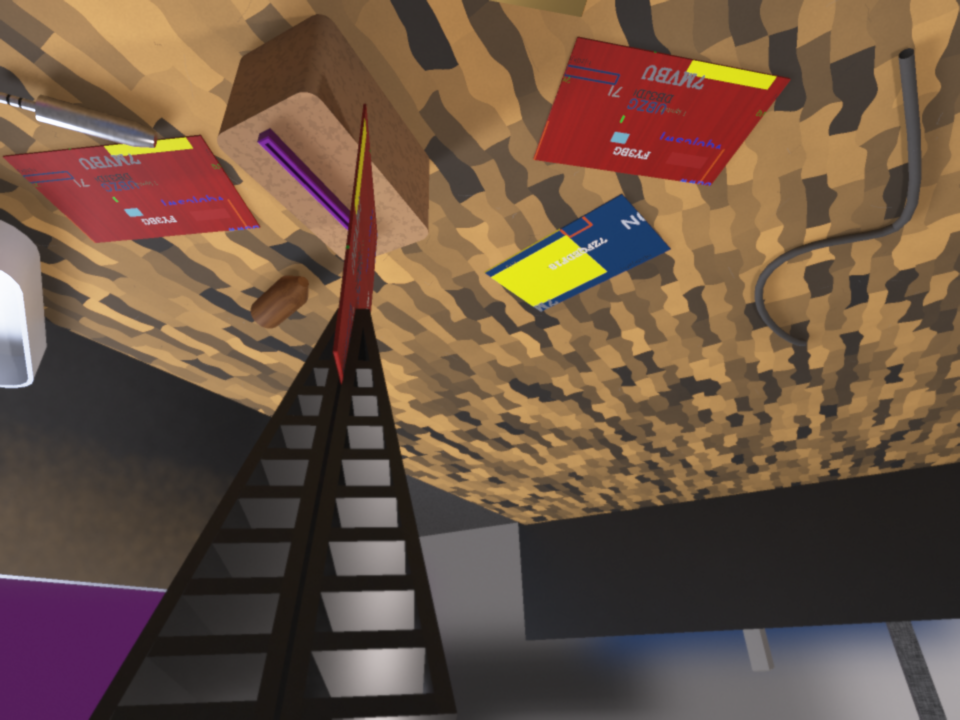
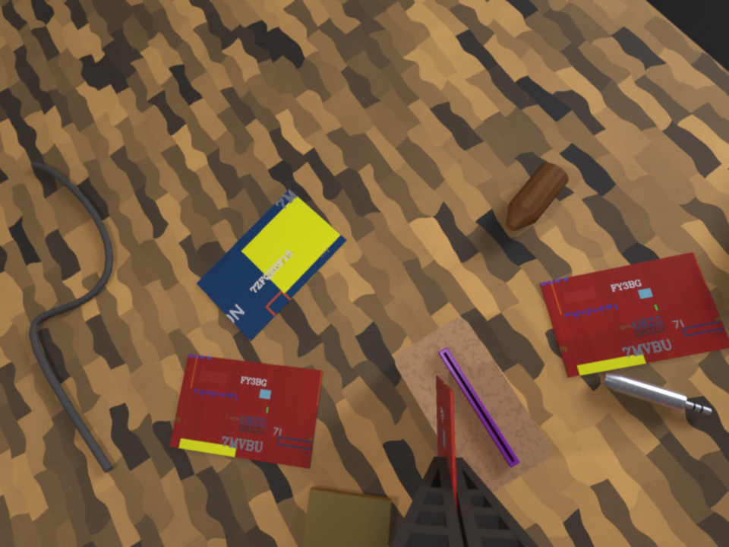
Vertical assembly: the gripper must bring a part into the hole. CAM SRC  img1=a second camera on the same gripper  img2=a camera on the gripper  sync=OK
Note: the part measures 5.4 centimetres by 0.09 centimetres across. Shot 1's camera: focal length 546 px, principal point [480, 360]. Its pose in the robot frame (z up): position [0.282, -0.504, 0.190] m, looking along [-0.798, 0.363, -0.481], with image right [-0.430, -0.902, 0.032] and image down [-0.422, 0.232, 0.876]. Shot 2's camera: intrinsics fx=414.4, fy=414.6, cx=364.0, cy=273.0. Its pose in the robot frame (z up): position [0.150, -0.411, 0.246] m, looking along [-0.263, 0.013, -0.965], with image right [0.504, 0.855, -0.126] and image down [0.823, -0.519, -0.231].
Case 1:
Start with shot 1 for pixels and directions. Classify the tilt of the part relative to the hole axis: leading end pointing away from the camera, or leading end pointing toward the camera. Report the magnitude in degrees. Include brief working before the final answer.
Leading end at [371, 176]
50 mm back along its center line: [359, 295]
If it were straight, that would be at [360, 299]
The difference has a component of 3.8 px toward the camera
At about 1.98 px/mm, that's 3.8 / 1.98 = 1.9 mm
Its tail end leans asin(1.9 / 50) = 2° that way, so its leading end points away from the camera
=> Away, 2°
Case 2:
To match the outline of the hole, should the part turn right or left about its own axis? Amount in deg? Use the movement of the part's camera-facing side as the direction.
Left, 31°
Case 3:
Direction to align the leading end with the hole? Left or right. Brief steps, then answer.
Leading end at [371, 176], hole at [323, 200]
Gap along the axis ≈ 2.3 mm
Pushed straight in, it lands at [371, 172]
Its miss has a component of 45.2 px right
Scale that way ≈ 3.0 px/mm
Offset = 45.2 / 3.0 = 15.1 mm
=> Left
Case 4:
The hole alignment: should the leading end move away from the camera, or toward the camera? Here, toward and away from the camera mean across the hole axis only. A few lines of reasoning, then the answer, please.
Leading end at [371, 176], hole at [323, 200]
Gap along the axis ≈ 2.3 mm
Pushed straight in, it lands at [371, 172]
Its miss has a component of 36.8 px toward the camera
Scale that way ≈ 2.13 px/mm
Offset = 36.8 / 2.13 = 17.3 mm
=> Away
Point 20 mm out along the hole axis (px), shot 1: [316, 243]
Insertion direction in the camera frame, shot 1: [-0.03, -0.88, 0.48]
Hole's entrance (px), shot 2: [477, 405]
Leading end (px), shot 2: [438, 437]
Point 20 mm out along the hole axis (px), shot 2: [484, 408]
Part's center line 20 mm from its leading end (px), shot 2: [440, 447]
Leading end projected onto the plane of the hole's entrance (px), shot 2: [438, 436]
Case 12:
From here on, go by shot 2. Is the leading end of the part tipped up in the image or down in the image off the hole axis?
Up
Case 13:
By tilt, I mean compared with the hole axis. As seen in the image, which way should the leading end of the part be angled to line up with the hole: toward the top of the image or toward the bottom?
bottom
